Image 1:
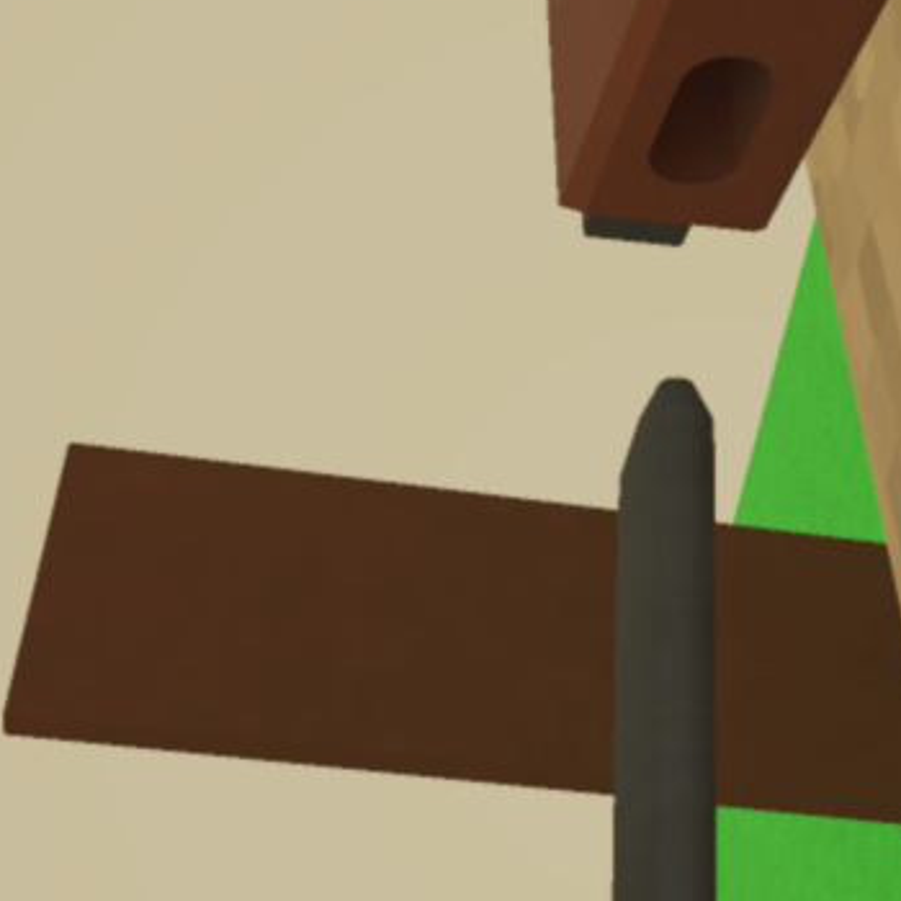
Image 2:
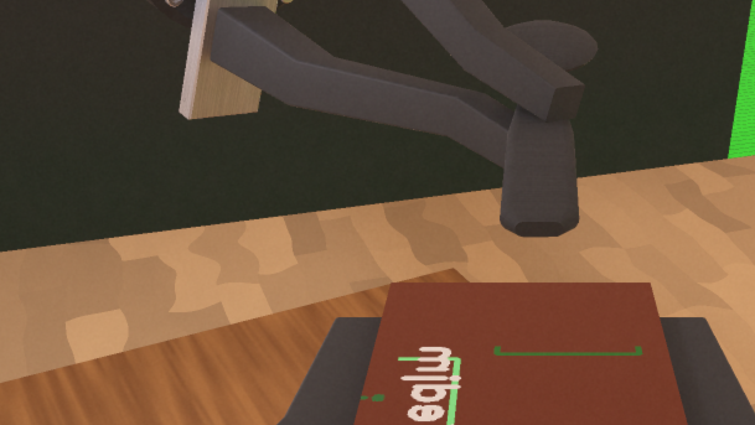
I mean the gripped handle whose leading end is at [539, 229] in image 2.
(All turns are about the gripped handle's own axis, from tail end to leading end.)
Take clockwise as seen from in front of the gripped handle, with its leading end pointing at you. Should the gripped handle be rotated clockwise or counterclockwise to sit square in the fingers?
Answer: clockwise
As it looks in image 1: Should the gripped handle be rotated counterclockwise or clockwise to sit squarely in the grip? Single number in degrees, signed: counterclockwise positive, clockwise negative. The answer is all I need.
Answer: 16
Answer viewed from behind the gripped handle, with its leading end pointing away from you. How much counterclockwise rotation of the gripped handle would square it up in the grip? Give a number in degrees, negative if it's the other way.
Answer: 16
